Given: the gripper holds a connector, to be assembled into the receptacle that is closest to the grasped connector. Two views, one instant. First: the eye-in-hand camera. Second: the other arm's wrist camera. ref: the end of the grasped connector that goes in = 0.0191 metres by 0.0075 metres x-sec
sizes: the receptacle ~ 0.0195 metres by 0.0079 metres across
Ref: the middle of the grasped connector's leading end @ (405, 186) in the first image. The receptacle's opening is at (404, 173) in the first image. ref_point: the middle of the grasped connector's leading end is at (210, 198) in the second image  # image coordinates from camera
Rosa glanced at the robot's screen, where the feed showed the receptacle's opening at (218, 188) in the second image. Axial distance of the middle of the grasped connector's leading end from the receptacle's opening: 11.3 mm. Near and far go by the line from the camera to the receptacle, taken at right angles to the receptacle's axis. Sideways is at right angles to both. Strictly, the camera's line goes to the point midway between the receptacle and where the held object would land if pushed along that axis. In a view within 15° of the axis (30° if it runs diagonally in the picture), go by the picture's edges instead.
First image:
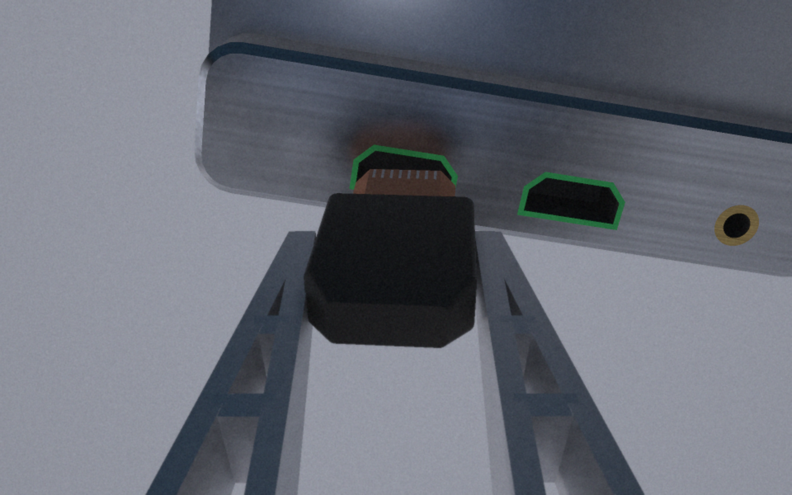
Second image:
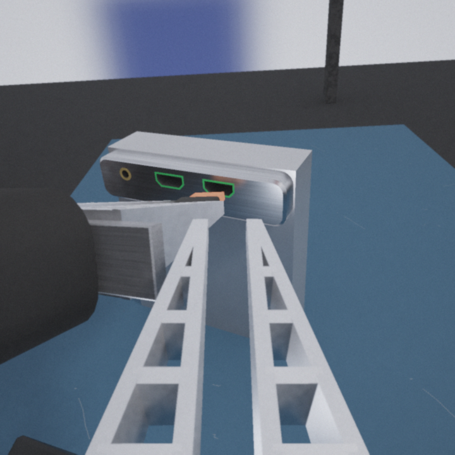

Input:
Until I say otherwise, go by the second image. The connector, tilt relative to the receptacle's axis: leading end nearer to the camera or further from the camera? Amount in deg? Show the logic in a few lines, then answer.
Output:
If it were straight, the connector would be seen about 39° from end-on
It's seen about 31° from end-on
Its tail end leans 39 - 31 = 8° nearer to the camera, so its leading end points further from the camera
=> further, 8°
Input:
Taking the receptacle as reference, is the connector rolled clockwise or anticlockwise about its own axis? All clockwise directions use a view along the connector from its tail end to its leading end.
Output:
anticlockwise
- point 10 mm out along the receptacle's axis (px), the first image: (405, 189)
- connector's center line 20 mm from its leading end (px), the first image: (398, 240)
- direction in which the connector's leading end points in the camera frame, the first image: [0.07, -0.52, 0.85]
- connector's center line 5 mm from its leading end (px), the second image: (207, 200)
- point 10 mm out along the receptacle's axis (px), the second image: (211, 195)
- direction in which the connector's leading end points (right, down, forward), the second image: [0.38, -0.37, 0.85]
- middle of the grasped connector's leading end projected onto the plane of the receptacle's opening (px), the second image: (218, 190)
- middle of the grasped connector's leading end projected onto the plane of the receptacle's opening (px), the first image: (404, 169)
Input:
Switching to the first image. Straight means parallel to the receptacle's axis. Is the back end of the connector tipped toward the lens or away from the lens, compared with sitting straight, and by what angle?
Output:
Away from the lens, 8°
